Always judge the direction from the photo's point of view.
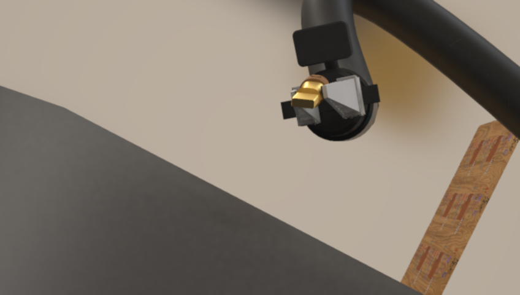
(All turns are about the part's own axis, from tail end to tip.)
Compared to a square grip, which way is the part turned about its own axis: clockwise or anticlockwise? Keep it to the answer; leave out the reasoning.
Clockwise
